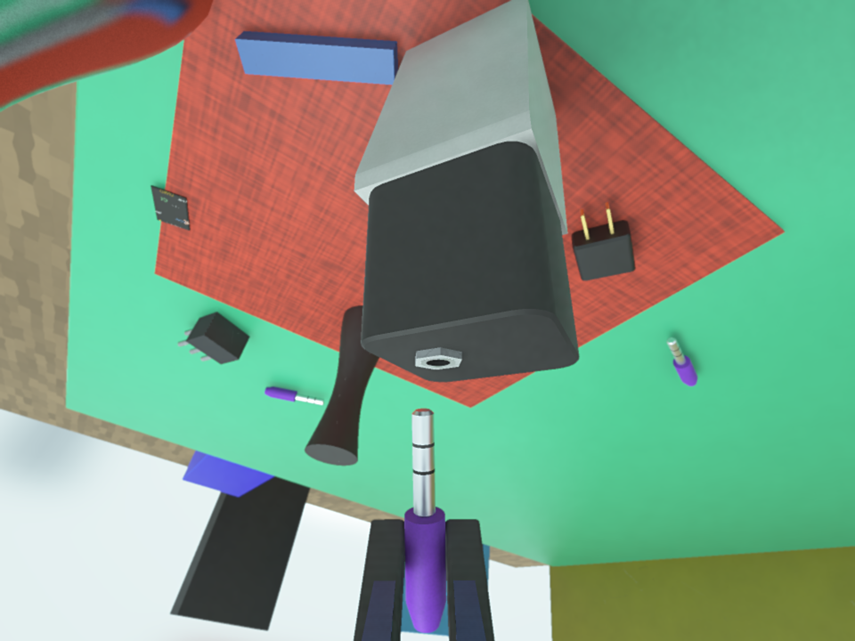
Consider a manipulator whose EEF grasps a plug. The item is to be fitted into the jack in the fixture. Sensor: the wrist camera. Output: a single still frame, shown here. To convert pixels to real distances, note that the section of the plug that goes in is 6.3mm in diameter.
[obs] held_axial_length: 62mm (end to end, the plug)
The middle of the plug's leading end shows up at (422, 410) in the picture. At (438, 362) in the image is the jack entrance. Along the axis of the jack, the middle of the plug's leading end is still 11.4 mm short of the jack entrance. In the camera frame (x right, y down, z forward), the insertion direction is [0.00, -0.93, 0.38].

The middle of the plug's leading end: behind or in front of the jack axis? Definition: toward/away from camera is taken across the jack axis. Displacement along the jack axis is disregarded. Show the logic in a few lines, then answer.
Leading end at (422, 410), jack at (438, 362)
Gap along the axis ≈ 11.4 mm
Pushed straight in, it lands at (422, 371)
Its miss has a component of 8.3 px away from the viewer
Scale that way ≈ 0.97 px/mm
Offset = 8.3 / 0.97 = 8.6 mm
=> Behind

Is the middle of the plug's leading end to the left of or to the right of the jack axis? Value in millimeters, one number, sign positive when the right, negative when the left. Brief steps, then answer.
Leading end at (422, 410), jack at (438, 362)
Gap along the axis ≈ 11.4 mm
Pushed straight in, it lands at (422, 371)
Its miss has a component of 15.2 px to the left
Scale that way ≈ 3.51 px/mm
Offset = 15.2 / 3.51 = 4.3 mm
=> -4.3

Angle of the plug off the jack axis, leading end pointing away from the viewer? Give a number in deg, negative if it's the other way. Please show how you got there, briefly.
If it were straight, the plug would be seen about 80° from end-on
It's seen about 103° from end-on
Its rear end leans 103 - 80 = 23° away from the viewer, so its leading end points toward the viewer
=> -23

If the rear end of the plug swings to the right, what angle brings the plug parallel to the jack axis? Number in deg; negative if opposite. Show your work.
Leading end at (422, 410)
50 mm back along its center line: (425, 583)
If it were straight, that would be at (423, 618)
The difference has a component of 1.8 px to the right
At about 3.79 px/mm, that's 1.8 / 3.79 = 0.5 mm
Its rear end leans asin(0.5 / 50) = 1° that way, so its leading end points to the left
=> -1

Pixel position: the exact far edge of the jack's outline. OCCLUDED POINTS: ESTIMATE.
(437, 366)

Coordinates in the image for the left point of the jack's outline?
(425, 362)

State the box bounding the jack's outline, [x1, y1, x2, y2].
[425, 359, 450, 366]

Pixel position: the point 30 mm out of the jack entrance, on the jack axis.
(439, 478)
